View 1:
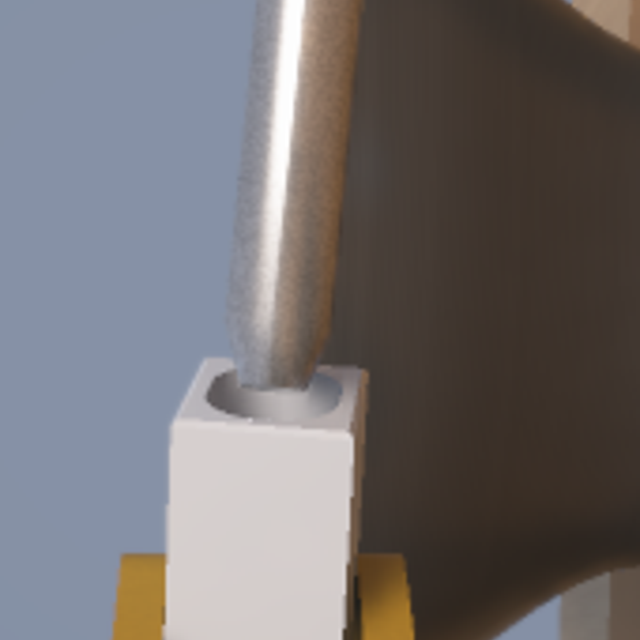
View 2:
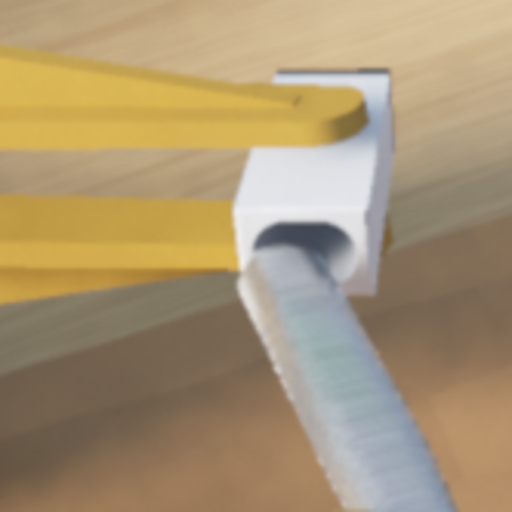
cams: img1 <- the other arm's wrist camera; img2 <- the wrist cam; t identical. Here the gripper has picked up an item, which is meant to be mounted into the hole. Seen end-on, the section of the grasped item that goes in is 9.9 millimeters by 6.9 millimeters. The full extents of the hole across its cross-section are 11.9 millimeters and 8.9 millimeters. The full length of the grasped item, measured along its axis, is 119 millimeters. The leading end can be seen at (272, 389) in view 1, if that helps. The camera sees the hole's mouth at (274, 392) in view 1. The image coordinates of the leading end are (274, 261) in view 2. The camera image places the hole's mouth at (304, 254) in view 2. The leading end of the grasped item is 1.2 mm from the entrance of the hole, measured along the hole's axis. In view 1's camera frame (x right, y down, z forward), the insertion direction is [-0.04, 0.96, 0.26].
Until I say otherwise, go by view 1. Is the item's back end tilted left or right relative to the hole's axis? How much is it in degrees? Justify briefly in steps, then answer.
Leading end at (272, 389)
20 mm back along its center line: (301, 88)
If it were straight, that would be at (286, 83)
The difference has a component of 15.5 px right
At about 15.6 px/mm, that's 15.5 / 15.6 = 1.0 mm
Its back end leans asin(1.0 / 20) = 3° that way, so its leading end points left
Answer: right, 3°
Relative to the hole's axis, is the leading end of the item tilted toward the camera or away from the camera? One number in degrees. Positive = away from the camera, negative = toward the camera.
-21
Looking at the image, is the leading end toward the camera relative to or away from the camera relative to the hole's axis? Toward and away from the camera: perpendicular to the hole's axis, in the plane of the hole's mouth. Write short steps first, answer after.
View 1: leading end at (272, 389), hole at (274, 392)
View 2: leading end at (274, 261), hole at (304, 254)
Let g be the gap along the axis, d the offset away from view 1's camera, and s the offset to the right in view 1
s ≈ -0.1 mm
In view 1 it looks 0.2 mm out along the axis: 0.95 g + 0.31 d = 0.2
In view 2 it looks -3.1 mm across the axis (right is positive): 0.94 d + 0.35 s = -3.1
Solving: g = 1.3 mm, d = -3.3 mm
Answer: toward
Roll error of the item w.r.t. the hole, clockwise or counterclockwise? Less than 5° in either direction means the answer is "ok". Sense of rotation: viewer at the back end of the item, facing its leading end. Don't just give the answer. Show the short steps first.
Across its leading end, its midline runs from (241, 386) to (304, 392)
Matched to the hole, that would run from (241, 386) to (304, 392)
So it's rolled about 0°
Answer: ok
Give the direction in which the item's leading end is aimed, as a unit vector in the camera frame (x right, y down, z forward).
[-0.10, 0.99, -0.11]
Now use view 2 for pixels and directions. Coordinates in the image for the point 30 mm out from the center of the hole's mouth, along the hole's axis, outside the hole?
(270, 410)
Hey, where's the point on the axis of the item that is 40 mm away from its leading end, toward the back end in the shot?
(383, 469)
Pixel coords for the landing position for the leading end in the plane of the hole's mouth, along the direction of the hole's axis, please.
(276, 256)
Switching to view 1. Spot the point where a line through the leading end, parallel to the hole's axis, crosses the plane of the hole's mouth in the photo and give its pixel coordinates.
(272, 407)
